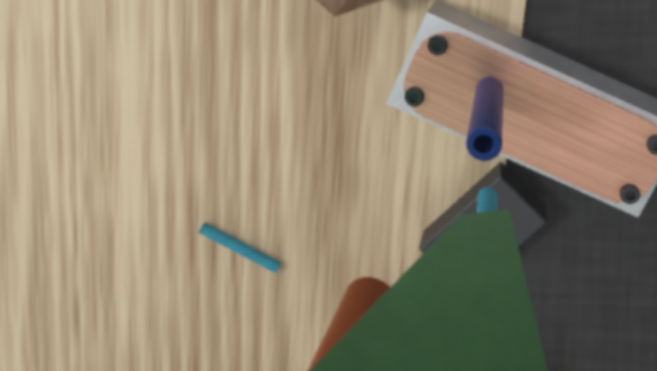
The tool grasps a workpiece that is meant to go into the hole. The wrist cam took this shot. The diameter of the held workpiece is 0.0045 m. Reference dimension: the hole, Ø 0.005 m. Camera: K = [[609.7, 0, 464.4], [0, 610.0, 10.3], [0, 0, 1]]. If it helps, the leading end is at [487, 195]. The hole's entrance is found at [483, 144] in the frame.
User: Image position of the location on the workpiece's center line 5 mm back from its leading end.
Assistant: [487, 206]
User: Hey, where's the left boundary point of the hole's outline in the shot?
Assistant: [473, 143]
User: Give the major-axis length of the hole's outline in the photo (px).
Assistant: 20 px
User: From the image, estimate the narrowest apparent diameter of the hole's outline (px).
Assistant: 19 px
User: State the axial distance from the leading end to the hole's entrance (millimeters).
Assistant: 9.6 mm
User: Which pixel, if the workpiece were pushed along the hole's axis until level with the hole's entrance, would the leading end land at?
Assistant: [488, 177]
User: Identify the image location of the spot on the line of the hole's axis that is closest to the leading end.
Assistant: [482, 161]
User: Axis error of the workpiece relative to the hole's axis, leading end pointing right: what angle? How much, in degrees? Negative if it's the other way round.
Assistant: -1
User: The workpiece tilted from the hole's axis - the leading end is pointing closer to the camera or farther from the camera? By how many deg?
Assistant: 0 degrees
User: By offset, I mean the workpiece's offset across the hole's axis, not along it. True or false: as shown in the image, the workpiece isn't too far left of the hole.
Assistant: True
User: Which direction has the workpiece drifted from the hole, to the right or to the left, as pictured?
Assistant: It has drifted to the right.
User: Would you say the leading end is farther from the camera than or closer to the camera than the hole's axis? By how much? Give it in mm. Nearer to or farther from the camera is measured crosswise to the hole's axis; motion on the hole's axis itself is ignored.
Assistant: Farther, 8.5 mm
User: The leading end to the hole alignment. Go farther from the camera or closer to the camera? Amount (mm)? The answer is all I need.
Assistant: Closer, 8.5 mm
